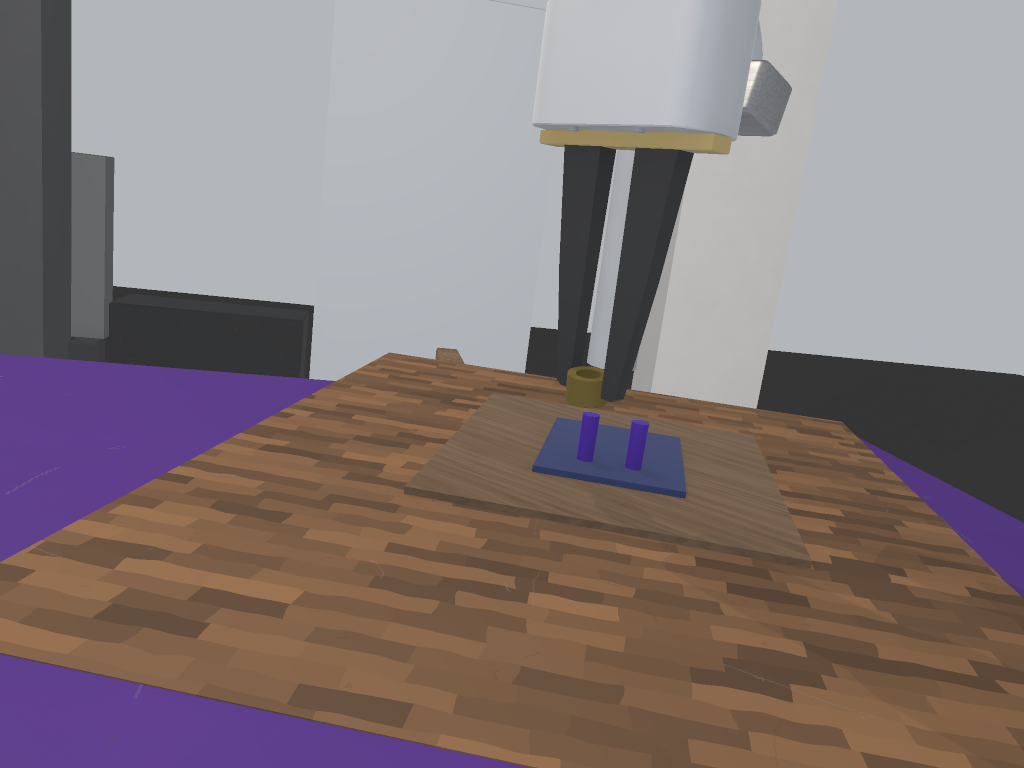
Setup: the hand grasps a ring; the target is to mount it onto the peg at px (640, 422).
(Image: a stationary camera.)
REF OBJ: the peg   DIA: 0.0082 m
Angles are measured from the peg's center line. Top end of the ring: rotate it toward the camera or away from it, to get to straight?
Away
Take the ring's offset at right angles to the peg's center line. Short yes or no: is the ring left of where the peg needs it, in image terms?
Yes
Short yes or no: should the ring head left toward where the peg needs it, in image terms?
No
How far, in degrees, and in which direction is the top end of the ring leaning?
2.9° to the left
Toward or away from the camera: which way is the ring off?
Toward the camera
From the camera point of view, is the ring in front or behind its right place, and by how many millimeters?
In front, 30.1 mm
